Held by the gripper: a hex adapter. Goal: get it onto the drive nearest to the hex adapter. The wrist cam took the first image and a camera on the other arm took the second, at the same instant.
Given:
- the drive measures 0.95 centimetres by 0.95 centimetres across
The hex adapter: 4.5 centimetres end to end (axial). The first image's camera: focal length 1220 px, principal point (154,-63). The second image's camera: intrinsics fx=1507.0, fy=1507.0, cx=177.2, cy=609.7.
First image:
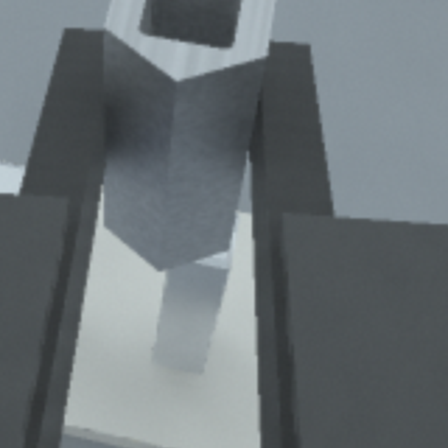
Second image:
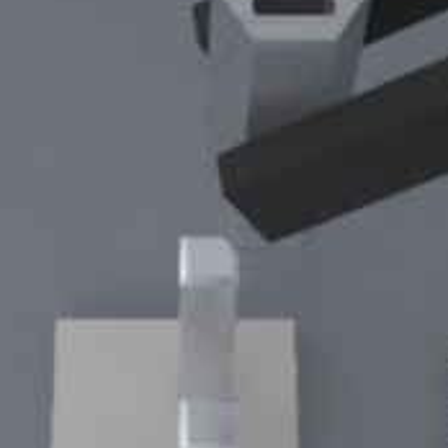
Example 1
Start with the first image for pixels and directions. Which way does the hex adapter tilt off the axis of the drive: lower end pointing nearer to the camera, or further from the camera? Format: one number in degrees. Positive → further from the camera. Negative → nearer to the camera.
0

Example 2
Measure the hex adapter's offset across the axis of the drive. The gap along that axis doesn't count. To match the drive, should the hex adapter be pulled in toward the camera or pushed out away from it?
Pushed out

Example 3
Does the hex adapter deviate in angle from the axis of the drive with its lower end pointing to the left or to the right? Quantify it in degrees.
1° right

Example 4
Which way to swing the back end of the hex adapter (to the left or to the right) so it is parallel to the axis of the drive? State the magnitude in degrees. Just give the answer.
1° right

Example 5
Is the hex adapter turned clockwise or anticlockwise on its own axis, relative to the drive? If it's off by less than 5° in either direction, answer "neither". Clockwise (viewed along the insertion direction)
neither
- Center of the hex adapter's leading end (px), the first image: (172,205)
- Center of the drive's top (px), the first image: (205,231)
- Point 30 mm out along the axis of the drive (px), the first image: (226,128)
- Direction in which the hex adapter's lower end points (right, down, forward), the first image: [-0.04, 0.63, 0.77]
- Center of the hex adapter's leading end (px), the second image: (266,205)
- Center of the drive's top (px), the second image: (209,257)
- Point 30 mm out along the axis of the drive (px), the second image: (215,136)
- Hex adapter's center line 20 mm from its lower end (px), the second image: (276,118)
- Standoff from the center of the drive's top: 21 mm
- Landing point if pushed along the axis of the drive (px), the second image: (258,284)
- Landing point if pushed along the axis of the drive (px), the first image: (162,272)

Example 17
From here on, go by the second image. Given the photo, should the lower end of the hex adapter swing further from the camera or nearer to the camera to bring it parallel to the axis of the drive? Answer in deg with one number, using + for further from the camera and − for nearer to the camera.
-1

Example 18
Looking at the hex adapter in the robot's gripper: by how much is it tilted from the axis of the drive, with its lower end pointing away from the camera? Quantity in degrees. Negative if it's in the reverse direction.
1
